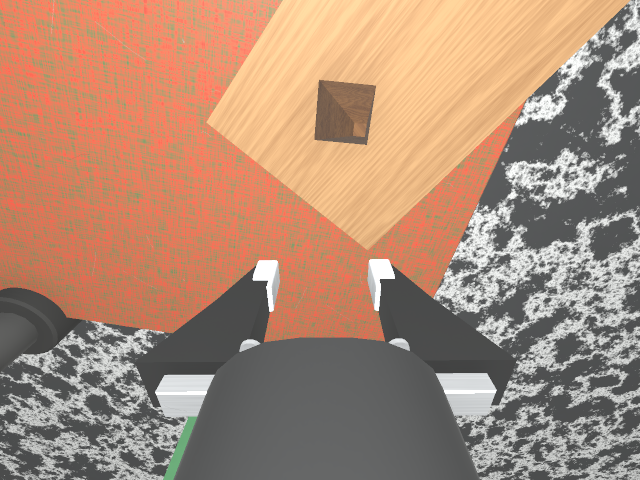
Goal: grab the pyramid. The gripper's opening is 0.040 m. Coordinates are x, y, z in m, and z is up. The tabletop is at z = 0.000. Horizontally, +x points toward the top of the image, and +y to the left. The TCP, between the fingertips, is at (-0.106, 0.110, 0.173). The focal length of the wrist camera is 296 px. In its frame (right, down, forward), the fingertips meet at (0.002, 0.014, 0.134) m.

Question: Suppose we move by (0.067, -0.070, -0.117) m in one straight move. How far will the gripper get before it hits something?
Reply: About 0.094 m

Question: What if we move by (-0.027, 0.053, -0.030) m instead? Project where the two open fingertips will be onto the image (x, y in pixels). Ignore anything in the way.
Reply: (197, 282) and (266, 282)

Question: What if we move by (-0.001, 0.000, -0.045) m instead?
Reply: (289, 231) and (357, 230)

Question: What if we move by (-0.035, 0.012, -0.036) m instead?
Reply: (271, 288) and (336, 288)

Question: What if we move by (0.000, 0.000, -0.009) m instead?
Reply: (281, 261) and (365, 260)
